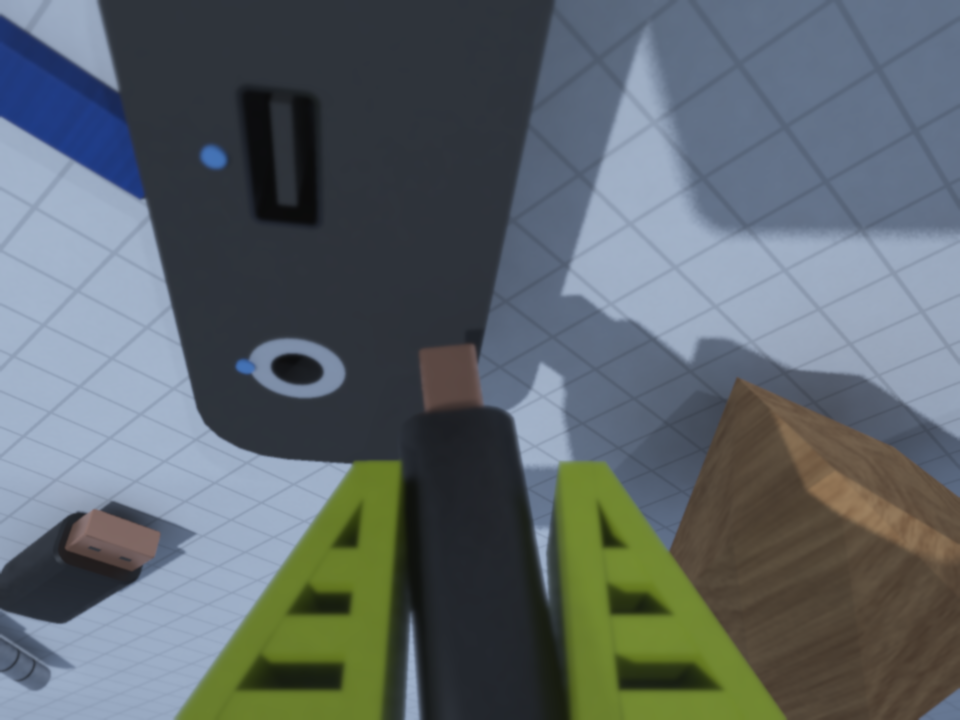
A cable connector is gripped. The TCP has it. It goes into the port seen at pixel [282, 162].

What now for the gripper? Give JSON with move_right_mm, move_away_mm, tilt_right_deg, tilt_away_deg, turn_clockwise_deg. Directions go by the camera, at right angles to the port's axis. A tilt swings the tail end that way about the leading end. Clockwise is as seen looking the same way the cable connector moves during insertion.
{"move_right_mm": -17.5, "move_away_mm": -20.3, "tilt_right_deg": -7, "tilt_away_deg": 0, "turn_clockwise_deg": 8}

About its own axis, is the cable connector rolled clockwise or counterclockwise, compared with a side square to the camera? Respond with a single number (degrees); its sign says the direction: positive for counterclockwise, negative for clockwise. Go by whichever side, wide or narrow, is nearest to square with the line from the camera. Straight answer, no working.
-3
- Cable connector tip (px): (448, 384)
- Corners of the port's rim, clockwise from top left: (240, 88), (314, 96), (318, 226), (255, 219)
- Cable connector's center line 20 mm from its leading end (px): (472, 568)
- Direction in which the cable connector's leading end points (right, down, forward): [-0.13, -0.78, 0.61]
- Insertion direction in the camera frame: [0.00, -0.78, 0.63]
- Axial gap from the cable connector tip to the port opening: 6.1 mm
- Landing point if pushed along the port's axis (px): (450, 339)
